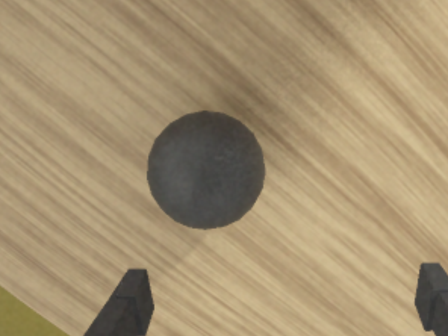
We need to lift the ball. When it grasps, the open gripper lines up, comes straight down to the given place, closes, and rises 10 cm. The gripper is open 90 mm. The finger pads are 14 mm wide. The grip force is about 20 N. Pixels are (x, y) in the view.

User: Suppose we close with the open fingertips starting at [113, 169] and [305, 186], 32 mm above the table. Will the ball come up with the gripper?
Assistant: Yes
